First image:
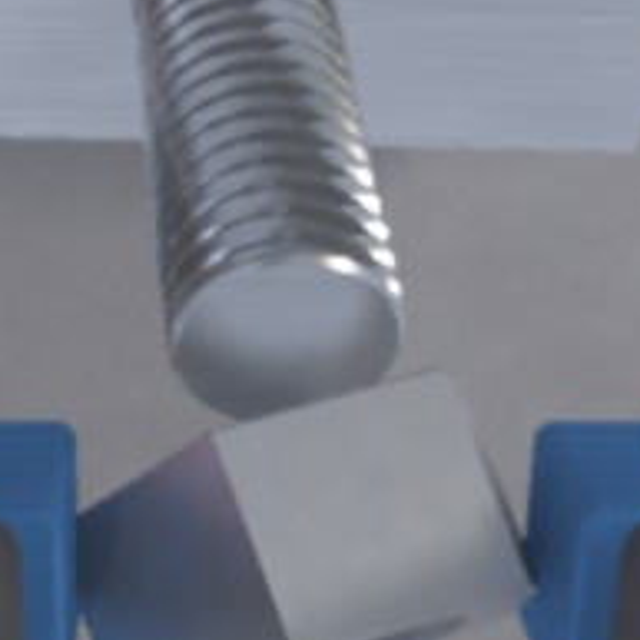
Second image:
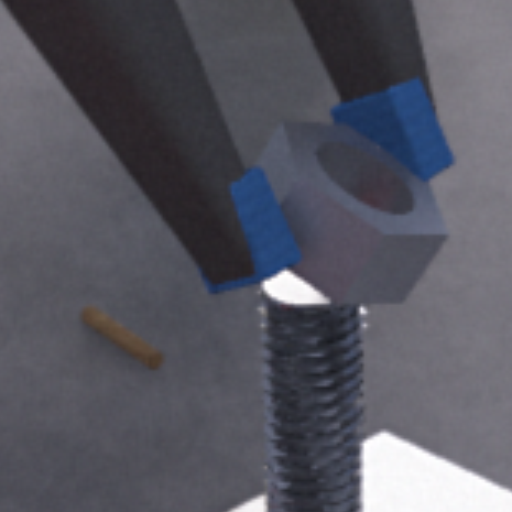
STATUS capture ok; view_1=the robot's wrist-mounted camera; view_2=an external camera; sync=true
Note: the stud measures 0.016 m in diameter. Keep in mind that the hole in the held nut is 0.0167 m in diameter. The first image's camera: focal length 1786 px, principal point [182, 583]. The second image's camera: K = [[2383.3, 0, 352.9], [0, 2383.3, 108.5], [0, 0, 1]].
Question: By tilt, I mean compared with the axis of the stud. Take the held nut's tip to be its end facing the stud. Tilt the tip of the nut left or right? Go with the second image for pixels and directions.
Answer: Right

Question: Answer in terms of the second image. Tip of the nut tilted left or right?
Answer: Left

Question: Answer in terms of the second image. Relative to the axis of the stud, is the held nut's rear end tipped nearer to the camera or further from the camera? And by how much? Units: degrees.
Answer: nearer, 5°

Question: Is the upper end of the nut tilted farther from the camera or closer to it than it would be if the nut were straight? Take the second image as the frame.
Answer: closer

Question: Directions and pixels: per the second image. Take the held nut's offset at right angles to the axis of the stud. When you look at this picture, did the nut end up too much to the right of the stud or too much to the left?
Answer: right

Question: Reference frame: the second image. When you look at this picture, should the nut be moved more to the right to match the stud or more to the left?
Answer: left

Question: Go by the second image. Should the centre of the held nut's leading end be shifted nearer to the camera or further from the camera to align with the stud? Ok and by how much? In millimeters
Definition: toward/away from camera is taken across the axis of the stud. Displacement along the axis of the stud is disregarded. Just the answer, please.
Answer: further, 3.5 mm

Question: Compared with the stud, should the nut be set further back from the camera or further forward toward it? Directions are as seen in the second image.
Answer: Further back

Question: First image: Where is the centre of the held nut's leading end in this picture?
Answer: [268, 466]

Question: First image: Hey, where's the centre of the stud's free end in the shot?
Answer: [288, 348]

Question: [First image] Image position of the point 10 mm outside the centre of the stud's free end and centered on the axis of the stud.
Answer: [306, 463]

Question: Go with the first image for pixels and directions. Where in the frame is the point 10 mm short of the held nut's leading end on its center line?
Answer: [323, 612]

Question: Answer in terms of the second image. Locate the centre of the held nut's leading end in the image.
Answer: [319, 248]

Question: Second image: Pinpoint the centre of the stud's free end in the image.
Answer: [312, 282]

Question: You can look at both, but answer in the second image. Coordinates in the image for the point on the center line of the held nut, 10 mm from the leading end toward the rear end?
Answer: [353, 196]

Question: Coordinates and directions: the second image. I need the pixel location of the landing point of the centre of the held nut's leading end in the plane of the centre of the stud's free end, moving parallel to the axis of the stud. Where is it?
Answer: [320, 293]

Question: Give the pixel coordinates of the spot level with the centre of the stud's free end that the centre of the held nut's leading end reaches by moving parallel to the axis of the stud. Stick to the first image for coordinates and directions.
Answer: [256, 383]

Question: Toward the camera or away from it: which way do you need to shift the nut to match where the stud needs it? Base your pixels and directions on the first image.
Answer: Toward
